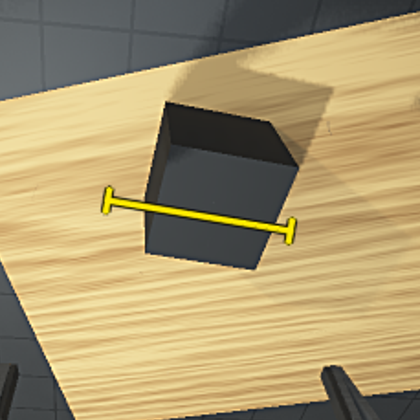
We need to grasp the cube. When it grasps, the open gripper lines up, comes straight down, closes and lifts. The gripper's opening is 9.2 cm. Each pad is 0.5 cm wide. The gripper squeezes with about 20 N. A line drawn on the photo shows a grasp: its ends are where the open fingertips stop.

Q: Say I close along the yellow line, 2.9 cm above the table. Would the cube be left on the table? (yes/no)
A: no
